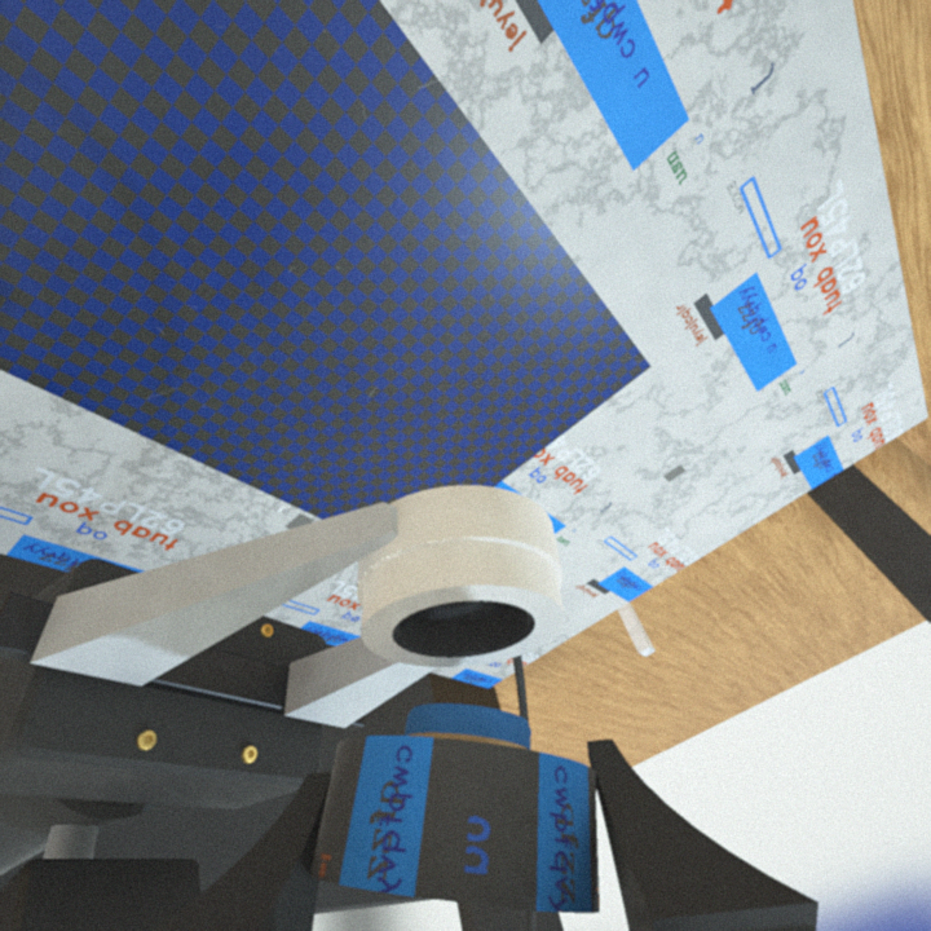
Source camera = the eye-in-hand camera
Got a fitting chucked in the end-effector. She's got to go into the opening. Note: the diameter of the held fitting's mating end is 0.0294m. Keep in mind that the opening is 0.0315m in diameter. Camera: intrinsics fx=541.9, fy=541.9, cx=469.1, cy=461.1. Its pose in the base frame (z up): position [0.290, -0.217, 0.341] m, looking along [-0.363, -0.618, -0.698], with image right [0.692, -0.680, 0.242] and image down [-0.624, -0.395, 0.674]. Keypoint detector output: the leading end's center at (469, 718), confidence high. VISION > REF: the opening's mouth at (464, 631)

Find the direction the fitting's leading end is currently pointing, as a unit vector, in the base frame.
[0.36, -0.11, -0.93]
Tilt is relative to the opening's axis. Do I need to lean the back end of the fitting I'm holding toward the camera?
Yes.
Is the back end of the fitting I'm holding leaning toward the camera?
No.
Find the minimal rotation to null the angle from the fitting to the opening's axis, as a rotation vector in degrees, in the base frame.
[5, 10, 1]
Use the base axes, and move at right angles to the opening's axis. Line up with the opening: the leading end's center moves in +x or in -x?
+x
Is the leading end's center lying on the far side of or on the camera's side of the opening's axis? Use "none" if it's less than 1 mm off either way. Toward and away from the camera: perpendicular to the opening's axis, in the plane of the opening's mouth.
far side
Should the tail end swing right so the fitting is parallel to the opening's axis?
yes
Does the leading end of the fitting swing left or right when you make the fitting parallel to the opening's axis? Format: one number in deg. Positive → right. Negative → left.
-10
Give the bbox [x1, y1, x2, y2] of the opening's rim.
[396, 602, 530, 656]
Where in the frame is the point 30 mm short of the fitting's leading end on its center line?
(455, 875)
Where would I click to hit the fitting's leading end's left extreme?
(411, 712)
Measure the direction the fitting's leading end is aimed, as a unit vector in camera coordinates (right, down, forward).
[0.10, -0.81, 0.59]
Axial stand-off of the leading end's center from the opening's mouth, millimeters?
15.1 mm
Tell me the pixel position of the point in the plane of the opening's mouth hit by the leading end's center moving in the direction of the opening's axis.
(464, 655)
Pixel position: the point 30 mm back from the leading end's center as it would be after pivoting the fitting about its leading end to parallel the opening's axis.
(481, 876)
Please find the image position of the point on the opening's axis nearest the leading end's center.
(469, 699)
